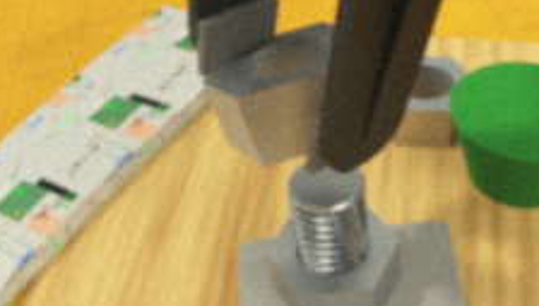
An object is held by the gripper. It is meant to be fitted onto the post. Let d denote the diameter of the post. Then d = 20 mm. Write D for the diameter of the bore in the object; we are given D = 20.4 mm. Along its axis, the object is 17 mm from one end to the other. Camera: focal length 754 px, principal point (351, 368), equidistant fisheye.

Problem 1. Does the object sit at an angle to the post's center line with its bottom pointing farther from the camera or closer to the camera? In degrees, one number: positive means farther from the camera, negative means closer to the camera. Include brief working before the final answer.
If it were straight, the object would be seen about 50° from end-on
It's seen about 65° from end-on
Its rear end leans 65 - 50 = 15° farther from the camera, so its bottom points closer to the camera
Final answer: -15

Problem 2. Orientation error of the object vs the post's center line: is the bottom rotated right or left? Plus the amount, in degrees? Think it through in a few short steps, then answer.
Bottom at (305, 122)
10 mm back along its center line: (292, 84)
If it were straight, that would be at (300, 87)
The difference has a component of 8.4 px left
At about 4.62 px/mm, that's 8.4 / 4.62 = 1.8 mm
Its rear end leans asin(1.8 / 10) = 10° that way, so its bottom points right
Final answer: 10 deg right

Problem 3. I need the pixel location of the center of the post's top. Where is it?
(325, 181)

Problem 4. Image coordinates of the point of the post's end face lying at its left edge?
(289, 186)

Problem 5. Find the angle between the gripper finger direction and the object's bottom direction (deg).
29

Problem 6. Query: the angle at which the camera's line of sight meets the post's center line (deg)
46

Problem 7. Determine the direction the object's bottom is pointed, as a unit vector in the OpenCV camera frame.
[0.26, 0.67, 0.69]

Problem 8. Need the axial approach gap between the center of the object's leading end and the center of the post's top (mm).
21.1
